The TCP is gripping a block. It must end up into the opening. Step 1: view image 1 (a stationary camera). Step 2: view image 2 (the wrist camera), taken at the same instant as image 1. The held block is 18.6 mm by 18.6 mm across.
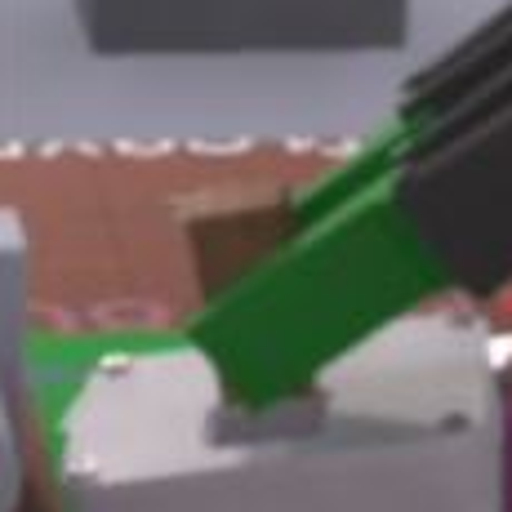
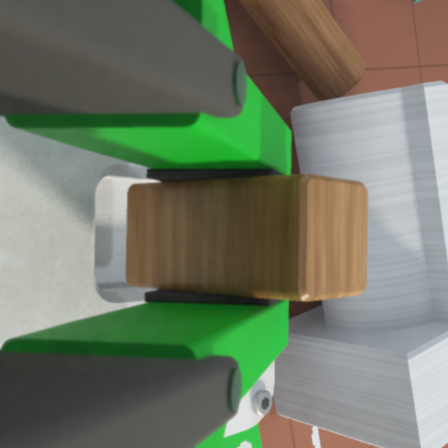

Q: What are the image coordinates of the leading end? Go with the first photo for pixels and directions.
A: (271, 387)

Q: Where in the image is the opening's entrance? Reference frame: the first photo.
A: (268, 417)

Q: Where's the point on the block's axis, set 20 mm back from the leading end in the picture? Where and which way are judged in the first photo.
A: (253, 291)

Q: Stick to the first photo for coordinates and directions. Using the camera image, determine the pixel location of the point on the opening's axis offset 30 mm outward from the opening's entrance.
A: (241, 274)

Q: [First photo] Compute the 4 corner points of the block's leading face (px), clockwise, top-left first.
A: (231, 377), (317, 365), (312, 397), (224, 409)

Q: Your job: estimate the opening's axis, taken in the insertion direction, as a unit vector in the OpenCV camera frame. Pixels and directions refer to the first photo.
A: [0.20, 0.91, 0.36]

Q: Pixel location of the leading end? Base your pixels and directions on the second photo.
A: (163, 235)

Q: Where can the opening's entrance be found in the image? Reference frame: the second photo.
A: (148, 234)

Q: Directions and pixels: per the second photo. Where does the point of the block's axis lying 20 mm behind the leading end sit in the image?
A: (243, 236)

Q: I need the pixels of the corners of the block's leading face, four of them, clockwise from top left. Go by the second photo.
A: (127, 187), (196, 193), (195, 279), (126, 282)

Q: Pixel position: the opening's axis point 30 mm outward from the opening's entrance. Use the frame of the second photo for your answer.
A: (267, 236)

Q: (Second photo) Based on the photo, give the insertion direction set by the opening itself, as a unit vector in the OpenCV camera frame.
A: [-0.81, -0.01, 0.59]

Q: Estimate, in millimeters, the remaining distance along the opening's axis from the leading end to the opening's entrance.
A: 6.1 mm

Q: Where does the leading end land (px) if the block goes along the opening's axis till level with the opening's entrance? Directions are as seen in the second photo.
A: (141, 235)

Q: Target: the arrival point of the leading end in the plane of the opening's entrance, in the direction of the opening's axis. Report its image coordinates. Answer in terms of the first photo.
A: (276, 416)

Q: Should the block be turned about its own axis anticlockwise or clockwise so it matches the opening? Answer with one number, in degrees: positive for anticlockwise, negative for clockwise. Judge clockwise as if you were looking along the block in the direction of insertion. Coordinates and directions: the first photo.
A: 0

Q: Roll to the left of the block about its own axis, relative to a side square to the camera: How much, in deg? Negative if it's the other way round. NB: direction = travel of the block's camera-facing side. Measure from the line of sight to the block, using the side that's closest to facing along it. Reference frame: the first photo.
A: 8

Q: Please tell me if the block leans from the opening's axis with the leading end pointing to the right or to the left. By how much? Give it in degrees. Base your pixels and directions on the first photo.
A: 0 degrees
